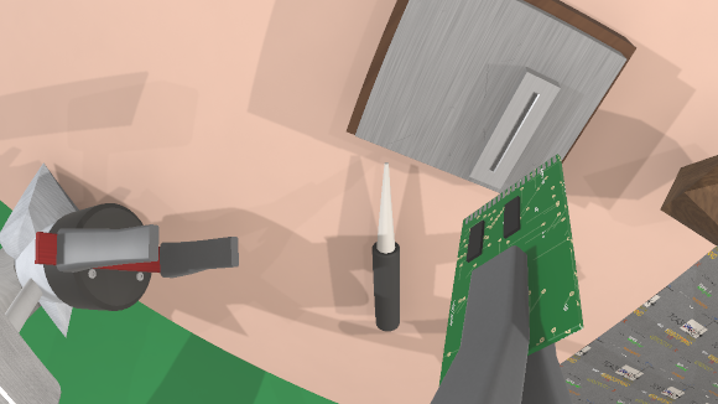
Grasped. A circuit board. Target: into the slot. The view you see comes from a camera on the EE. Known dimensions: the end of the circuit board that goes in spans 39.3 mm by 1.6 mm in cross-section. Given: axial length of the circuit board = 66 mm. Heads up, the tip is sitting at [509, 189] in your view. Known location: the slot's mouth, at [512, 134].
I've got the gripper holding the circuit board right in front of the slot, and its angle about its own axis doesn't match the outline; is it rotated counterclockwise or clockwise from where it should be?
It's rotated 22° clockwise from where it should be.
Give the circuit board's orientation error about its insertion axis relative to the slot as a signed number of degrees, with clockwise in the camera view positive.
22°
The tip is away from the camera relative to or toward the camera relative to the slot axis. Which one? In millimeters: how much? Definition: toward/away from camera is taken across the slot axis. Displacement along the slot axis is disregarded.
toward, 5.1 mm
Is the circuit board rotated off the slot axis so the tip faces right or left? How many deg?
right, 4°
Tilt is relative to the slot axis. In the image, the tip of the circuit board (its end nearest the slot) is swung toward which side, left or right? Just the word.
right
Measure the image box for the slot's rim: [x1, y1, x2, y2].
[489, 92, 538, 172]
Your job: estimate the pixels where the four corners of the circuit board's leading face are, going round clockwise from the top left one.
[463, 219], [557, 153], [560, 157], [466, 222]
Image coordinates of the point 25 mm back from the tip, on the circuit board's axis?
[508, 240]
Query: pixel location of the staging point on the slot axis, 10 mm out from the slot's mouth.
[514, 145]
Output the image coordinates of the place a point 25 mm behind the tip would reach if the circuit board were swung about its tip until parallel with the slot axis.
[514, 239]
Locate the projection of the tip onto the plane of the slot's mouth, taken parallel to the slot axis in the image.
[503, 123]
